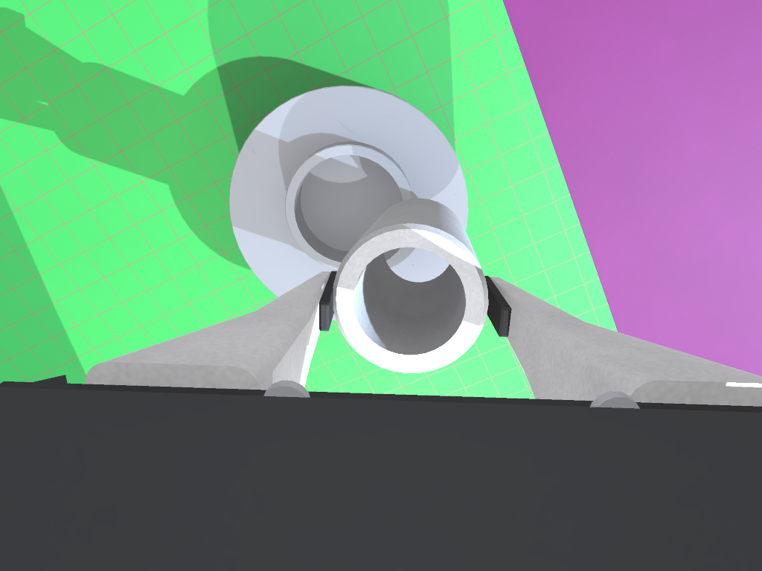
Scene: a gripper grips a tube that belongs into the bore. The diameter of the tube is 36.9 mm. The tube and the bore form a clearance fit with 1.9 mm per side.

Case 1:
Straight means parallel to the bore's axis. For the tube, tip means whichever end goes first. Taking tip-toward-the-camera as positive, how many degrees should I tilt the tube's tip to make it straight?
7 degrees

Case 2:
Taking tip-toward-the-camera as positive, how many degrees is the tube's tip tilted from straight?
-7 degrees

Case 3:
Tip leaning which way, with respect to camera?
Away from the camera.

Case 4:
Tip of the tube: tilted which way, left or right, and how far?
5° to the right

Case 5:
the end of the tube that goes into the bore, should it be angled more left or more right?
left

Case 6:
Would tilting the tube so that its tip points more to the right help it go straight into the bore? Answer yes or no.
no

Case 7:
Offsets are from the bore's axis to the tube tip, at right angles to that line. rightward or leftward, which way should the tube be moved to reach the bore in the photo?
leftward

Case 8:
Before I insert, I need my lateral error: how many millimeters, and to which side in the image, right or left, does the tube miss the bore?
26.2 mm, right

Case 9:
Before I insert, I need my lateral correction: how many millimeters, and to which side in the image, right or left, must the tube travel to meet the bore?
26.2 mm, left

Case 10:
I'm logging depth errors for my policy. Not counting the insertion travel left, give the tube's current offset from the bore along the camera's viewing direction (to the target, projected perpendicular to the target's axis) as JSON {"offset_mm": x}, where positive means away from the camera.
{"offset_mm": 12.5}

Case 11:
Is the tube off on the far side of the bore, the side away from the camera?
Yes

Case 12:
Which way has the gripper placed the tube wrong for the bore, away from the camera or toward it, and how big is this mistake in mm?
Away from the camera, 12.5 mm.
